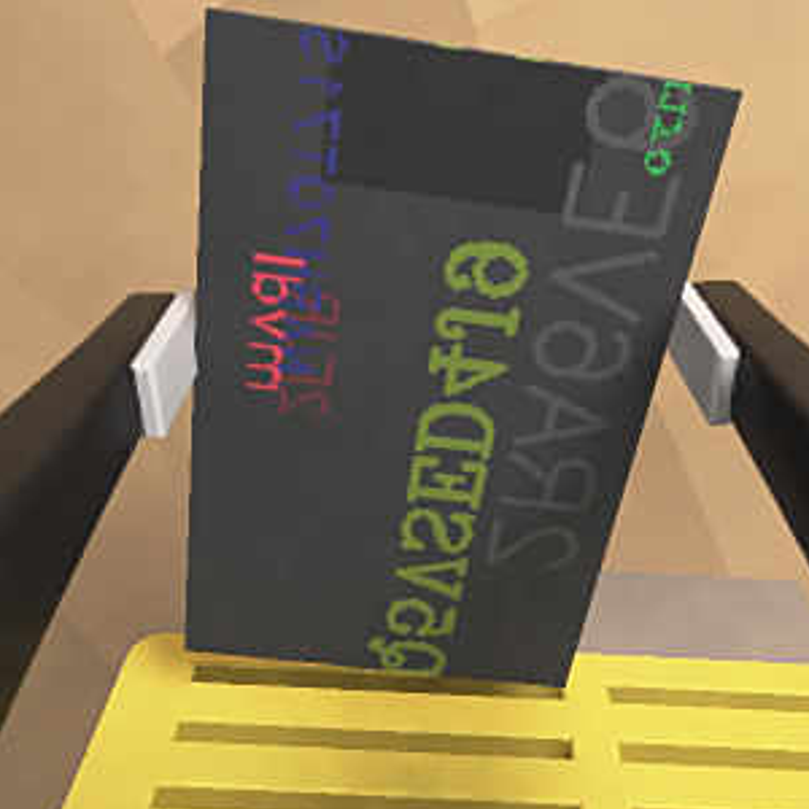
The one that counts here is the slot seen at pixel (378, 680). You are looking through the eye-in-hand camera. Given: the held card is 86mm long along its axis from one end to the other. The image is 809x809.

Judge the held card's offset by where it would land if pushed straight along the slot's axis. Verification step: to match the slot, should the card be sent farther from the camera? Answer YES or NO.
YES
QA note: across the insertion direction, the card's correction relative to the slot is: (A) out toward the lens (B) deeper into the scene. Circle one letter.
B
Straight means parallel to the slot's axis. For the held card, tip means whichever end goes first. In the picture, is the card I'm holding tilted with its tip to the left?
Yes
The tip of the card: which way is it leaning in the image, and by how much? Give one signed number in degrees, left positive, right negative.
5.1°
